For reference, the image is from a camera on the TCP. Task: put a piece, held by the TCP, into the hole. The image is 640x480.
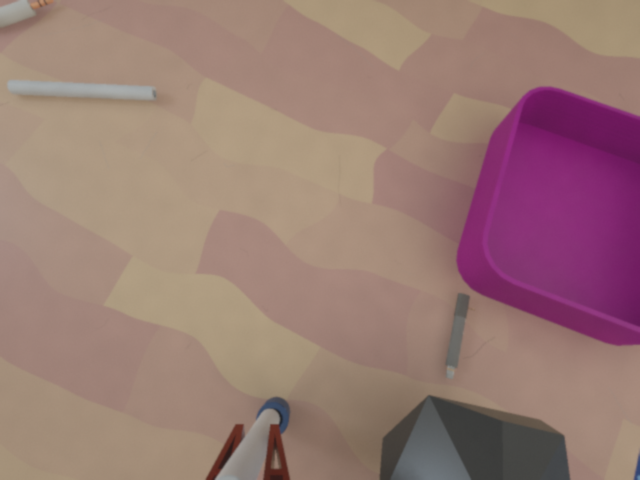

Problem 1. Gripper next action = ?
Tilt the piece's back end 2° toward the top of the picture, pivoting on its tip. Move the piece 0.6 mm right and 1.4 mm toward the bottom of the picture. Then guide it straight in.
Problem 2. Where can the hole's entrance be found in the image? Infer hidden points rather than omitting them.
(272, 419)
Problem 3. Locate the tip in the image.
(269, 419)
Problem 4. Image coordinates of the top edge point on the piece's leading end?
(269, 408)
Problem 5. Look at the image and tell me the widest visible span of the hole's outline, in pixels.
23 px
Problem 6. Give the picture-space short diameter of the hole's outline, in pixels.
20 px
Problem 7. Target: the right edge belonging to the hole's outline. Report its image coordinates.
(282, 419)
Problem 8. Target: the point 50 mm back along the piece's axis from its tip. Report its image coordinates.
(252, 451)
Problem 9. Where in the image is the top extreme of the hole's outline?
(272, 408)
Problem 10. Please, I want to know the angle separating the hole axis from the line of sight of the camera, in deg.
8°
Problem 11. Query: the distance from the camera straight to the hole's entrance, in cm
18.9 cm
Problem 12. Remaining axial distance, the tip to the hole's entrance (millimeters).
Can't tell exactly from nearly end-on: probably 1 to 21 mm. A side view would settle it.
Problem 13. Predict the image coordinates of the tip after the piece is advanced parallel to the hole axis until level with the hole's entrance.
(271, 416)
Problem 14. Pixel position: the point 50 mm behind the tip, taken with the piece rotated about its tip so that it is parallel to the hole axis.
(256, 444)
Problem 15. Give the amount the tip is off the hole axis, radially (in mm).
1.6 mm
